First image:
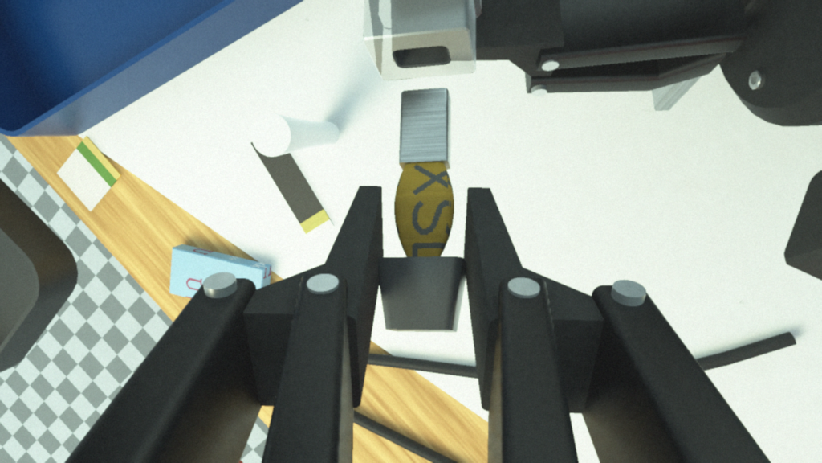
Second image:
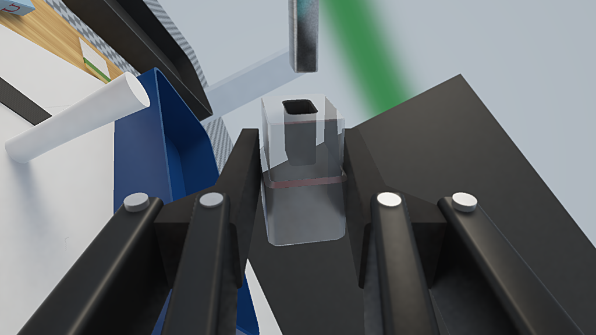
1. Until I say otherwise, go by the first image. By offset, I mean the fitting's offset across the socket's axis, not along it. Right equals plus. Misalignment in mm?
1.2 mm
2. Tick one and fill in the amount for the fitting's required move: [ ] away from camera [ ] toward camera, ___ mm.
Away from camera, 1.1 mm
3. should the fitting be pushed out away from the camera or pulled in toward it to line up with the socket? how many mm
pushed out away from the camera, 1.1 mm
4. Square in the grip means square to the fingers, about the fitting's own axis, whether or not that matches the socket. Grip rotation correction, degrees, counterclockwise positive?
-10°
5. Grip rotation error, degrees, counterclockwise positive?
+10°
